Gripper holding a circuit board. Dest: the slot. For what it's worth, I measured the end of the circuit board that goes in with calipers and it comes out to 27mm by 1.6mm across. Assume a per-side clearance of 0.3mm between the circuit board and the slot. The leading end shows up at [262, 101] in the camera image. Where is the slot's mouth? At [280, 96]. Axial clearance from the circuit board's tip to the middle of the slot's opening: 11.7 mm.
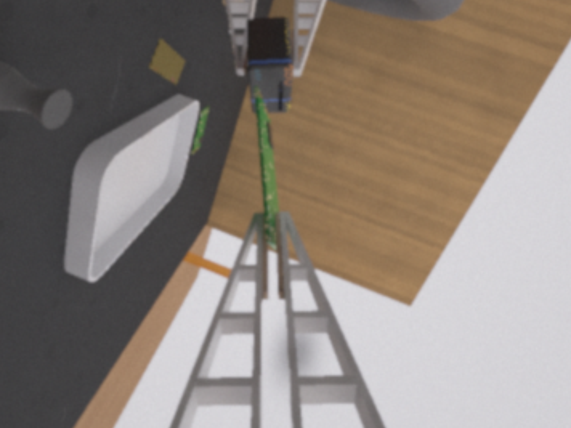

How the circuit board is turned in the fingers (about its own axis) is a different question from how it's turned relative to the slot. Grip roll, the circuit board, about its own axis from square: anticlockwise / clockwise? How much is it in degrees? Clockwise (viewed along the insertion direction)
anticlockwise, 11 deg
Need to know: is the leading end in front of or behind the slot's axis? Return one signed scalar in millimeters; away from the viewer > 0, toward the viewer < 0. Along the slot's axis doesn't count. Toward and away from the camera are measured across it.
-14
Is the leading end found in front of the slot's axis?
yes
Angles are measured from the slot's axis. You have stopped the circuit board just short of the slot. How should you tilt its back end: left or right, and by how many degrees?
Left, 2°
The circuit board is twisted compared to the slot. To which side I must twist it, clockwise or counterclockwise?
Clockwise
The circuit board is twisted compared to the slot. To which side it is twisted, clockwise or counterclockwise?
Counterclockwise
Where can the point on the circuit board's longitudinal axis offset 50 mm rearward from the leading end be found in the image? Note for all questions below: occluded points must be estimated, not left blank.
[271, 205]
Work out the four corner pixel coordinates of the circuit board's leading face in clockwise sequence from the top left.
[253, 85], [257, 85], [269, 115], [266, 116]
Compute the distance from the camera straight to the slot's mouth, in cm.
19.2 cm
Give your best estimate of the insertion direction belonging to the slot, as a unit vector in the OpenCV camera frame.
[-0.04, -0.88, 0.47]
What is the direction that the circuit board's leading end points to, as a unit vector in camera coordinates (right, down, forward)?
[-0.08, -0.88, 0.47]
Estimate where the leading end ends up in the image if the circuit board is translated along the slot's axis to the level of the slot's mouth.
[261, 81]
